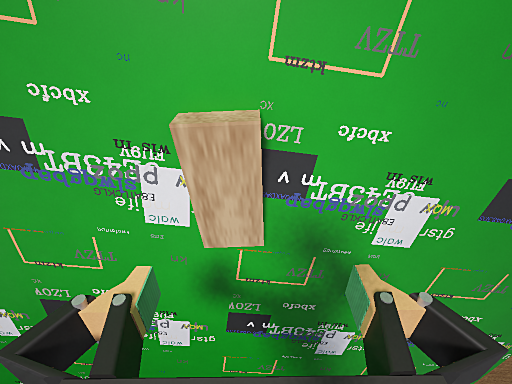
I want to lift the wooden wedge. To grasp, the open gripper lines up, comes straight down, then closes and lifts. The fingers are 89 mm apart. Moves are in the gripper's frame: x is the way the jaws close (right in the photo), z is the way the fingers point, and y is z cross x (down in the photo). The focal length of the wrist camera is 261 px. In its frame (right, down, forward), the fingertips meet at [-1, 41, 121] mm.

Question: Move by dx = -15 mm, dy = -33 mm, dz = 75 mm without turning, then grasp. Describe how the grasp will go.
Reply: It's held firmly, and lifts cleanly.
